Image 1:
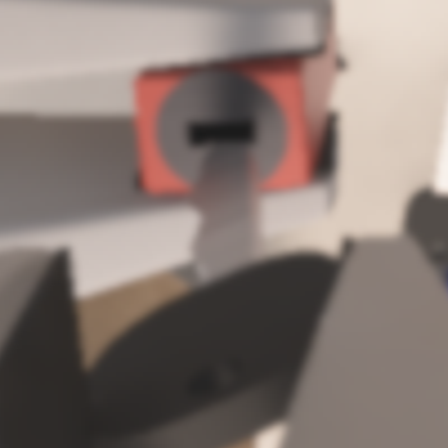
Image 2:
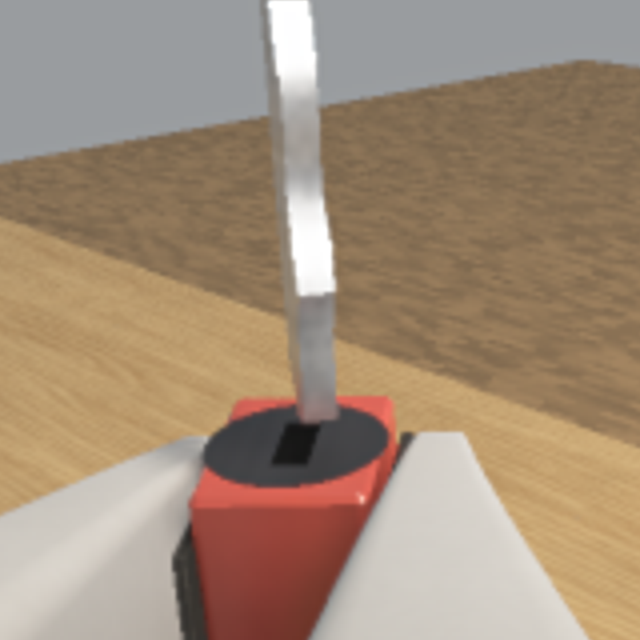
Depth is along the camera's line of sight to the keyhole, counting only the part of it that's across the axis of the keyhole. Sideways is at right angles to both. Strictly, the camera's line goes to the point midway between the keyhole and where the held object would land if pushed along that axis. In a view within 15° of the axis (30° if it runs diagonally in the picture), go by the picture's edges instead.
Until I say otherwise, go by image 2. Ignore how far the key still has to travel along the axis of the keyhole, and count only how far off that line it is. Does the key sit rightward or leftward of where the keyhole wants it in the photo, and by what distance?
Rightward, 1.5 mm
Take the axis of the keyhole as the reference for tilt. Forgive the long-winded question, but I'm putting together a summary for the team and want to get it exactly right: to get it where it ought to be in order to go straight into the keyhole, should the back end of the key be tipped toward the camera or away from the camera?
Toward
